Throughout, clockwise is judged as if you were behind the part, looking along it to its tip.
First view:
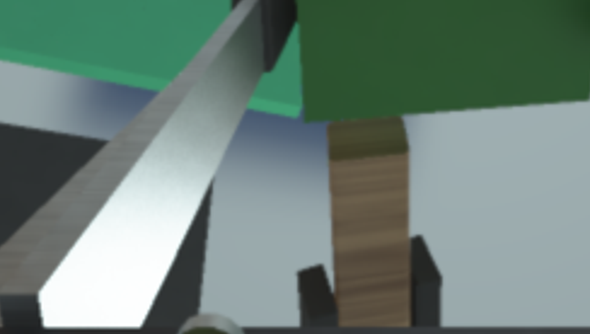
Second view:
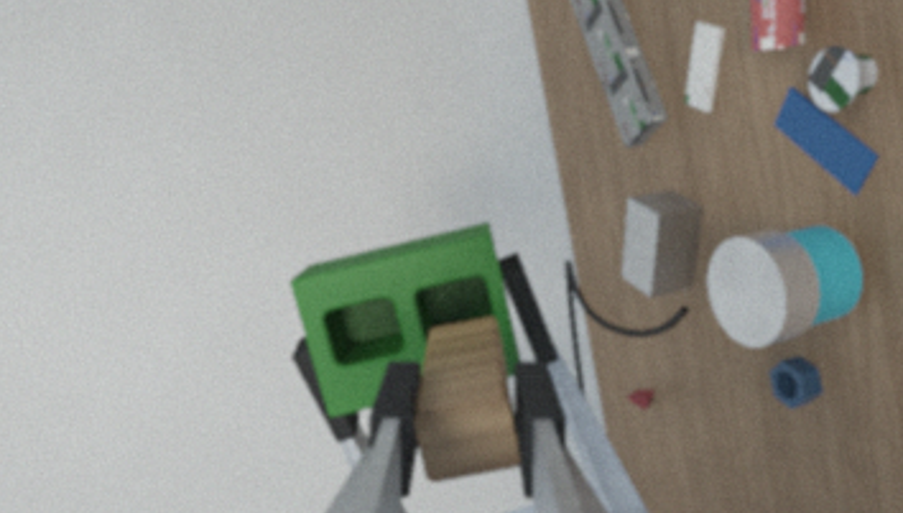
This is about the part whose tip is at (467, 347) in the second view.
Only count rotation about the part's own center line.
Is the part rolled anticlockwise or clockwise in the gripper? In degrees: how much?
Anticlockwise, 12°
